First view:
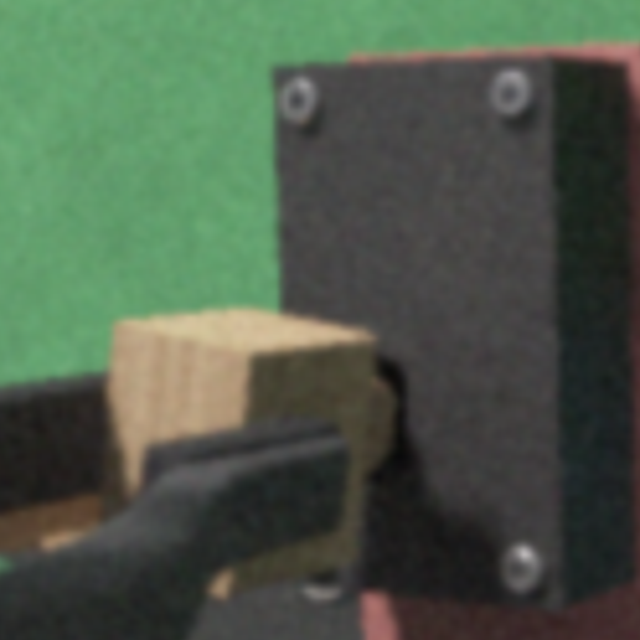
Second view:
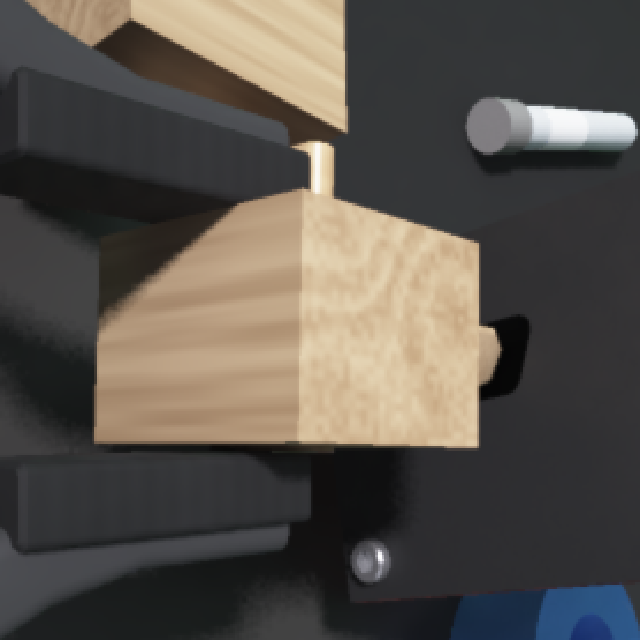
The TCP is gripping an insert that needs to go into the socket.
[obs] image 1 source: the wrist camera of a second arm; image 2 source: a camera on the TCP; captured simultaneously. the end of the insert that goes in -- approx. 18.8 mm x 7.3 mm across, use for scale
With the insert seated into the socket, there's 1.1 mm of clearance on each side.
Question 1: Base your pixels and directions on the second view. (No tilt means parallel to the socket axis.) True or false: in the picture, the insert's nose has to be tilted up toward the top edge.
True
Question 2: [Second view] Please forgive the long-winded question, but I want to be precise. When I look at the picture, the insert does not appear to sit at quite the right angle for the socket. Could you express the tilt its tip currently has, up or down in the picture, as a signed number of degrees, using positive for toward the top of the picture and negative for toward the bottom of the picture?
-2°
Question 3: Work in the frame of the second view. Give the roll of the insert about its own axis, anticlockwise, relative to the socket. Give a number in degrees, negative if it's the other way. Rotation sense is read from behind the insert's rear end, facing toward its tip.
-9
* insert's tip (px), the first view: (379, 419)
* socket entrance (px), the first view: (380, 417)
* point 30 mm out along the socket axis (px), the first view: (248, 444)
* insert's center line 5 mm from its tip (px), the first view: (357, 423)
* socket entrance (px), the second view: (465, 366)
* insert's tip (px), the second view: (463, 366)
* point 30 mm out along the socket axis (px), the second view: (295, 354)
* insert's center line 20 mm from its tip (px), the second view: (356, 351)
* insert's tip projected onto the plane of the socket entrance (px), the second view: (464, 366)
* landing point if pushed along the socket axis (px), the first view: (380, 419)
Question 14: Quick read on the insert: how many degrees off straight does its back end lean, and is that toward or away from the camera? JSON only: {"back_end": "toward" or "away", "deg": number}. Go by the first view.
{"back_end": "away", "deg": 2}
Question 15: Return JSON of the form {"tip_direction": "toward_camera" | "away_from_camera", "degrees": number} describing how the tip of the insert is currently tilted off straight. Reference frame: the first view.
{"tip_direction": "toward_camera", "degrees": 2}
